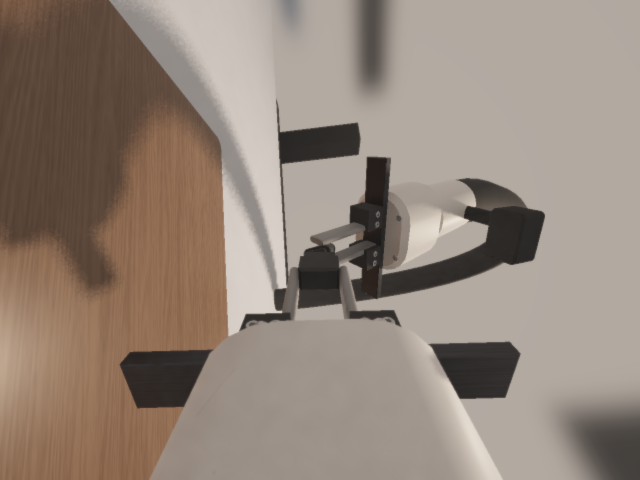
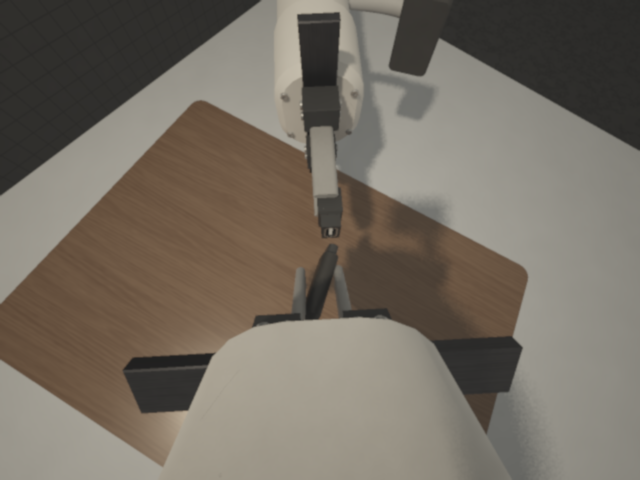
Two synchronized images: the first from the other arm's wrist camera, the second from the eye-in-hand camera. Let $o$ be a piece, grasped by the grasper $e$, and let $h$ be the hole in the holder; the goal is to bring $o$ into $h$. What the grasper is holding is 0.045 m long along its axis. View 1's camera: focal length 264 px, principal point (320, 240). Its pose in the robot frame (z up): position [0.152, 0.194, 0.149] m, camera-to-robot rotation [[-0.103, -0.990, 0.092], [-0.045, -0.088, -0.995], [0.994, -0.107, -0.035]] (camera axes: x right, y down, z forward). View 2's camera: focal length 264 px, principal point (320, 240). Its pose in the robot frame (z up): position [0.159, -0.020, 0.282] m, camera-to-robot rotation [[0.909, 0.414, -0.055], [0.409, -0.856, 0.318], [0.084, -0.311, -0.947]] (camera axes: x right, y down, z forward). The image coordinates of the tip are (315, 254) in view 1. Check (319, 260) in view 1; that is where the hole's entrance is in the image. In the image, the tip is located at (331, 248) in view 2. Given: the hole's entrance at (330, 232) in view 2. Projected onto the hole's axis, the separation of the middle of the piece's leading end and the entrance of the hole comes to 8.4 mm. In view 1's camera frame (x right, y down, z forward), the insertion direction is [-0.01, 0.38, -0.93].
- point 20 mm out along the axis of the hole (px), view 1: (319, 246)
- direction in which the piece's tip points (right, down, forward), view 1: [-0.15, 0.03, -0.99]
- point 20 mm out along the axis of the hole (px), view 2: (333, 267)
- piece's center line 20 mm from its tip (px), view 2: (321, 280)
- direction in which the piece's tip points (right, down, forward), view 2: [0.30, -0.85, 0.43]
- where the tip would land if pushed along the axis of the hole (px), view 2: (330, 234)
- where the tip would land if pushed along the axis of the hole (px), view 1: (314, 259)
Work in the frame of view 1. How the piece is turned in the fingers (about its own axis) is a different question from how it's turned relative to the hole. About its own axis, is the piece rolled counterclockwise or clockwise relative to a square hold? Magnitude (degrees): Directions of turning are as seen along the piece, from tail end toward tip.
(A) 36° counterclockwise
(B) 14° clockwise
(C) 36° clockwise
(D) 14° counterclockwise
B
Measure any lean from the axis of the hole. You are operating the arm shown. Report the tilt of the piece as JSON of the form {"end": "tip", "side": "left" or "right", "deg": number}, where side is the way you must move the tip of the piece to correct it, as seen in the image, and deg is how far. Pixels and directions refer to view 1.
{"end": "tip", "side": "right", "deg": 9}
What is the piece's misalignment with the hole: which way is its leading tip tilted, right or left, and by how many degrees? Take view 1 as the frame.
Left, 9 degrees
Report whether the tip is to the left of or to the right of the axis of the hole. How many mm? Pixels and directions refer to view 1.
left, 2.8 mm
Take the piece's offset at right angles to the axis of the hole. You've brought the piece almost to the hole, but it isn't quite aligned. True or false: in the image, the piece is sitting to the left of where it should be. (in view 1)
True
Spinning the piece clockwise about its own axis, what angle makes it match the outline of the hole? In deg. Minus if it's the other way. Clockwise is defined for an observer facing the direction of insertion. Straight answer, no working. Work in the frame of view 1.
-13
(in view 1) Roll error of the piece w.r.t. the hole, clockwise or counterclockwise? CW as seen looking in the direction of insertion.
clockwise
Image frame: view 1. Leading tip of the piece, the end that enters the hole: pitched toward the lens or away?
Toward the lens
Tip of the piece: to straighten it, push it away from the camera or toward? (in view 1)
Away
